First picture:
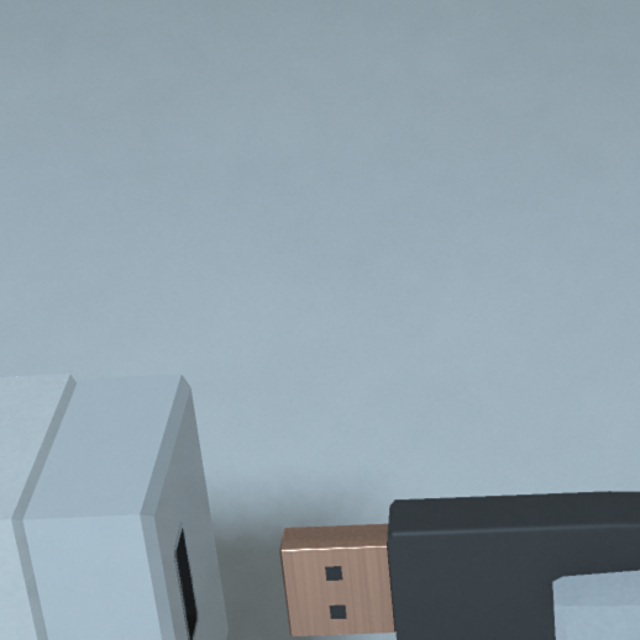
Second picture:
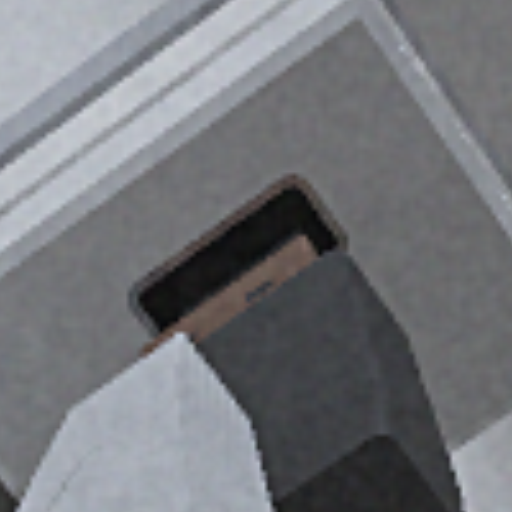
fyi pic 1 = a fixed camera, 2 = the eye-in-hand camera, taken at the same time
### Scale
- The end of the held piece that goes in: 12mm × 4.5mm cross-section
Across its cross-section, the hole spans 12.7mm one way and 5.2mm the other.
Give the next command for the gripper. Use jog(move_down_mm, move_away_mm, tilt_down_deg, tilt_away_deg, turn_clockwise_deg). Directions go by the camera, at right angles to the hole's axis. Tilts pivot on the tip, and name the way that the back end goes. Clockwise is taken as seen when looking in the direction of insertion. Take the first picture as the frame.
jog(-0.1, -0.2, 0, 0, 0)
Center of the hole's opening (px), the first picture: (186, 585)
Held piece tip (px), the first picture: (286, 582)
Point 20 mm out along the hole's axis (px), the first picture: (364, 578)
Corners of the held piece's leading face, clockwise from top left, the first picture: (283, 526), (293, 612), (290, 637), (279, 550)
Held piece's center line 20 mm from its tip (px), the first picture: (465, 575)
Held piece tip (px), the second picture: (241, 321)
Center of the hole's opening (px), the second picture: (237, 271)
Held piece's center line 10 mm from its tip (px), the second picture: (246, 371)
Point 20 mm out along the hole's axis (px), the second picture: (248, 360)
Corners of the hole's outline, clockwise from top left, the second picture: (133, 296), (295, 180), (342, 246), (181, 360)
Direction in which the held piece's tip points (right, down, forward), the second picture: [-0.03, -0.38, 0.93]
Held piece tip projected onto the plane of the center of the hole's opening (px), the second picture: (236, 274)
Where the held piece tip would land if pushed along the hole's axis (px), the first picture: (186, 586)
